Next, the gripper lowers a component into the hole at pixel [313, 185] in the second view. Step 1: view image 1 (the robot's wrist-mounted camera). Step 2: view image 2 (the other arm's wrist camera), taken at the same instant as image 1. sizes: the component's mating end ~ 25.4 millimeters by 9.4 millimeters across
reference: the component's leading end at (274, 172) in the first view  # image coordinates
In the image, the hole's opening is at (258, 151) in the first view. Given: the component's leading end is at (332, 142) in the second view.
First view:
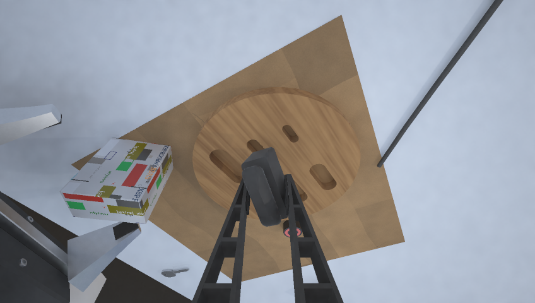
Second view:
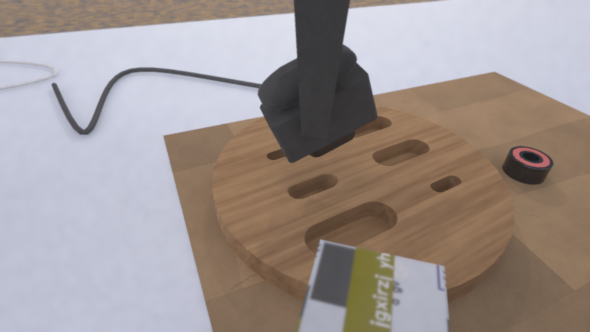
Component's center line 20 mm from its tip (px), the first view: (269, 183)
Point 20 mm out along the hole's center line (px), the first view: (258, 167)
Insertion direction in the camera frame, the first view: [0.00, -0.61, 0.79]
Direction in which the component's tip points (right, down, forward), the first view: [0.23, -0.30, 0.93]
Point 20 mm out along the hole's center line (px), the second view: (315, 151)
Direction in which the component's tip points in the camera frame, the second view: [0.33, 0.61, 0.72]
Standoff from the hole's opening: 16.7 mm
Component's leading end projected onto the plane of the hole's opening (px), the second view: (329, 170)
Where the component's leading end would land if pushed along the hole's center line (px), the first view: (274, 158)
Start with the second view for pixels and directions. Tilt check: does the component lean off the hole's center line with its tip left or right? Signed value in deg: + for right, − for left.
19
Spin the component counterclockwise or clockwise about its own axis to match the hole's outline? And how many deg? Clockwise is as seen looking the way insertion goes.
Counterclockwise, 12°
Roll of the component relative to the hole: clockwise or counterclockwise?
Clockwise
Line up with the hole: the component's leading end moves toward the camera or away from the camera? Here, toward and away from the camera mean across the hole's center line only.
Toward
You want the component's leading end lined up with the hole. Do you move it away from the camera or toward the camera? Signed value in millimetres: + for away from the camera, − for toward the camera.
-13.1
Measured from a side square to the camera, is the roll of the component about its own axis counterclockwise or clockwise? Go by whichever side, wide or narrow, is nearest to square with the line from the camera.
Counterclockwise
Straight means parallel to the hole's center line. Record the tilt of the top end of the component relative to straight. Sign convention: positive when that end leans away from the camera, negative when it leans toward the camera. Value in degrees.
-15°
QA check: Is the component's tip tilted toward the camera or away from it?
The tip is tilted 15° away from the camera.
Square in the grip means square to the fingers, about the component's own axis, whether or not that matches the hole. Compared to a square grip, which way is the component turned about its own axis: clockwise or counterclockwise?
Counterclockwise
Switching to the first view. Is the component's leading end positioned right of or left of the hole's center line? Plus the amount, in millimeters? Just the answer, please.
Right, 12.9 mm
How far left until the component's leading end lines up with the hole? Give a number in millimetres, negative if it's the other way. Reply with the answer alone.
12.9
